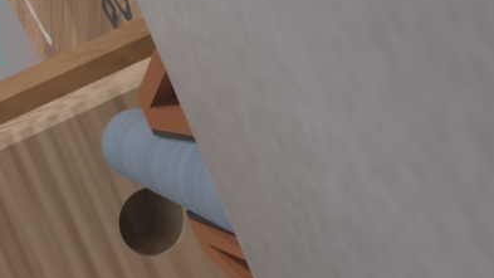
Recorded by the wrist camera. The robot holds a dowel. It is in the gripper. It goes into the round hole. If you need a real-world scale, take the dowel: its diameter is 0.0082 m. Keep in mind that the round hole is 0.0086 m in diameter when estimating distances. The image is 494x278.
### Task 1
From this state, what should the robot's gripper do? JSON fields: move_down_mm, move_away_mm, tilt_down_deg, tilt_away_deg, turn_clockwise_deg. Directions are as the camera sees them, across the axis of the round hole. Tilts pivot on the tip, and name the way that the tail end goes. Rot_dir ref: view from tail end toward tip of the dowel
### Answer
{"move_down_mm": 8.6, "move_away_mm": 6.7, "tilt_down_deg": -3, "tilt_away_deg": 2, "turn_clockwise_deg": 0}
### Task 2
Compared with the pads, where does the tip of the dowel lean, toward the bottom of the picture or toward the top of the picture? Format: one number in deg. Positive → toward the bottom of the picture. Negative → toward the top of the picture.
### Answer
-1
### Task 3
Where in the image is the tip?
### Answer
(135,143)
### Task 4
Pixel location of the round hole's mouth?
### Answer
(152,221)
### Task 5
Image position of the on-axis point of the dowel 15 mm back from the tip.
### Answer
(168,155)
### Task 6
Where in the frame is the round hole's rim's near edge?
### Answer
(120,212)
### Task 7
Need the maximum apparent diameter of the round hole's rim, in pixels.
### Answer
69
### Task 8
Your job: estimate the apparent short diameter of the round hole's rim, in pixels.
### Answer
66
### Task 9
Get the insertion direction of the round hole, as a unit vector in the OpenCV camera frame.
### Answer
[-0.20, 0.00, 0.98]
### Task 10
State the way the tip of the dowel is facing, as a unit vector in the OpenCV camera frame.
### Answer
[-0.16, -0.04, 0.99]
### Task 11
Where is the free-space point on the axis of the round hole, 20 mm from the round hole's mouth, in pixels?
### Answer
(206,242)
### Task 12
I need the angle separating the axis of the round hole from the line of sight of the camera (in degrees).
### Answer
18
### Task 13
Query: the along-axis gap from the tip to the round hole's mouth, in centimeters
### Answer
0.7
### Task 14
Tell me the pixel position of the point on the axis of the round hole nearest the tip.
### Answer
(168,227)
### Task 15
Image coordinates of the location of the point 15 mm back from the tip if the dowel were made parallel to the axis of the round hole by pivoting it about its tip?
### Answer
(175,150)
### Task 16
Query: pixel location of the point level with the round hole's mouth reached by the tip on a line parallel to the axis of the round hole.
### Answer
(120,140)
